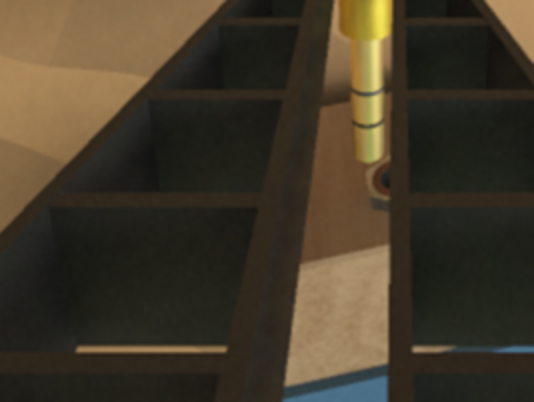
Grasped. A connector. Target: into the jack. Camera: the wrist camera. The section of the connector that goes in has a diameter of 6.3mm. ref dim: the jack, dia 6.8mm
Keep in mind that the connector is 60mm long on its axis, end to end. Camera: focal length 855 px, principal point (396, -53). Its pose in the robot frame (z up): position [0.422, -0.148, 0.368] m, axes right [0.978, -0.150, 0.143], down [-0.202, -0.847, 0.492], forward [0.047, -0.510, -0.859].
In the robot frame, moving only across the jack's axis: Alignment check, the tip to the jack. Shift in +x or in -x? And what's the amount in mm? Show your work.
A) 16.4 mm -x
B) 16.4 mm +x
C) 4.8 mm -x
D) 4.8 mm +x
Move right ≈ 4.8 mm, along [1.00, 0.00, -0.03]
Move away from the camera ≈ -1.2 mm, along [-0.03, 0.00, -1.00]
x: 4.8 × 1.0 + -1.2 × -0.03 = 4.8 mm
Final answer: D

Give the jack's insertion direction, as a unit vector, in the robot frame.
[0.00, -1.00, 0.00]

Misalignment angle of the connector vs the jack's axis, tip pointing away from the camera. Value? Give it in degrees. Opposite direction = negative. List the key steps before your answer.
If it were straight, the connector would be seen about 46° from end-on
It's seen about 52° from end-on
Its rear end leans 52 - 46 = 6° away from the camera, so its tip points toward the camera
Final answer: -6

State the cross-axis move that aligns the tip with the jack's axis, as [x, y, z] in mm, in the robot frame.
[4.8, 0.0, 1.1]

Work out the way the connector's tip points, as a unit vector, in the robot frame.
[-0.17, -0.98, 0.10]

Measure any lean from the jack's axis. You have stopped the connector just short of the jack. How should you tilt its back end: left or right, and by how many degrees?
Left, 10°

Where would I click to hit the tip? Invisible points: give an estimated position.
(368, 155)

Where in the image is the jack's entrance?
(396, 177)

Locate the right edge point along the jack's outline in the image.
(412, 173)

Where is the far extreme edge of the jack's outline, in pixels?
(393, 165)

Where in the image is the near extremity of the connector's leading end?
(369, 162)

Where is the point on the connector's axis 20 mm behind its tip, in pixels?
(366, 72)

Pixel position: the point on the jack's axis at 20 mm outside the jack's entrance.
(381, 104)

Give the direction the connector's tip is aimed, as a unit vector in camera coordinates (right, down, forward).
[0.00, 0.91, 0.41]

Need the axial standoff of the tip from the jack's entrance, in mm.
6.5

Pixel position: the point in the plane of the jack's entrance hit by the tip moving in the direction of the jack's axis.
(373, 178)

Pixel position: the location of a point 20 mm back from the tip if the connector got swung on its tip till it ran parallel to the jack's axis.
(350, 80)
